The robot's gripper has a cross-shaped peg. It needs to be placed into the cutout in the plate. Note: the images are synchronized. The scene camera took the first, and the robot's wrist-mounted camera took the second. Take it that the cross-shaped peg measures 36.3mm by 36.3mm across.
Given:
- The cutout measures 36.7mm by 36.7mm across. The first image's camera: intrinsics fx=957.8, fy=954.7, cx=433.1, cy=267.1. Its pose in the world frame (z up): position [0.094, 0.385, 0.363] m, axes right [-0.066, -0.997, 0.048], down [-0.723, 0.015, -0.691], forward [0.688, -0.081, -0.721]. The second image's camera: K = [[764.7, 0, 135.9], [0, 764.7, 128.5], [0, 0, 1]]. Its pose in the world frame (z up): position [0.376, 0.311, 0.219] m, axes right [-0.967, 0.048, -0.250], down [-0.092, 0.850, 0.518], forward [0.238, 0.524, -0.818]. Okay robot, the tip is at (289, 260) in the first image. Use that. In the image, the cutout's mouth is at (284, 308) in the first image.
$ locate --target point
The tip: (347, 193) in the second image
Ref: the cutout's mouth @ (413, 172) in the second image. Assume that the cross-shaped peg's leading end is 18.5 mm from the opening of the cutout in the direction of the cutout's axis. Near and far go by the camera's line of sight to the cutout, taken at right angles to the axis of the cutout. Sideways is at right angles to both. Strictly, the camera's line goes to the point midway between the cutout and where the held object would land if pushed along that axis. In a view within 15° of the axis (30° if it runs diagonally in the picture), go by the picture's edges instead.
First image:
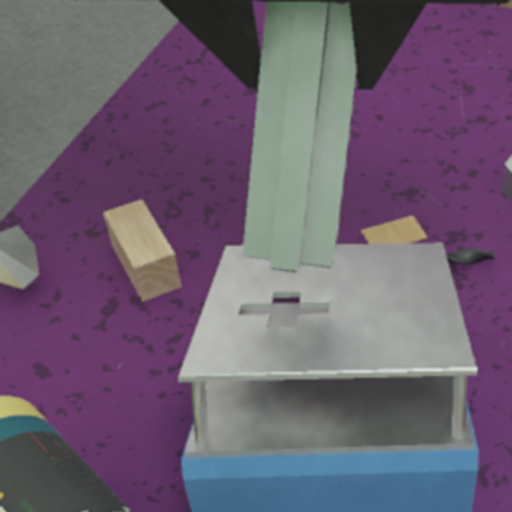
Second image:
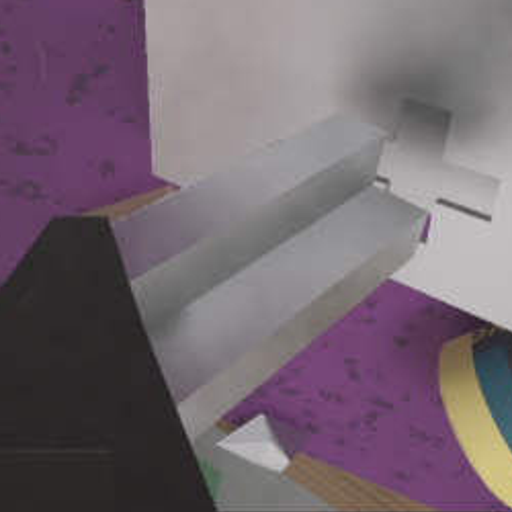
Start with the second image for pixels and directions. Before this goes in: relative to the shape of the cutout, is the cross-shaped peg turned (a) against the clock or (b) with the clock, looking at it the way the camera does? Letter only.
b

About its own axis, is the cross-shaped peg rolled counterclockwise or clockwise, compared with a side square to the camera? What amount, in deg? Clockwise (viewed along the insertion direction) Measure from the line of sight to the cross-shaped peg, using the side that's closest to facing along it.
counterclockwise, 35°

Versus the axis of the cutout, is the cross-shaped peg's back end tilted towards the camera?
yes

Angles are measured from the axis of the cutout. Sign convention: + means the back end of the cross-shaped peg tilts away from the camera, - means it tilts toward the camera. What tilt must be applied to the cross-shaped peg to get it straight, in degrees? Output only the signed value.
+5

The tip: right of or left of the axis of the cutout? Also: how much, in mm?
left, 8 mm

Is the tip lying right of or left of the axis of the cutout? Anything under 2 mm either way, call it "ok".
left

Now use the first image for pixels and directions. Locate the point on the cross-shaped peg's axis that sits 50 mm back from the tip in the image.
(302, 139)

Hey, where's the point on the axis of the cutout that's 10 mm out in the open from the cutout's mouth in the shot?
(283, 286)

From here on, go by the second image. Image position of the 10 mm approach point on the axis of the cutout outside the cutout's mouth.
(394, 194)

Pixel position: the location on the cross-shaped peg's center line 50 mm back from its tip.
(197, 288)

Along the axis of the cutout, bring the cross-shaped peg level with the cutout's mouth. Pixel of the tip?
(383, 154)

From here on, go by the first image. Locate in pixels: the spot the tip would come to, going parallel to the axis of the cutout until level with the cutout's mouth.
(290, 301)
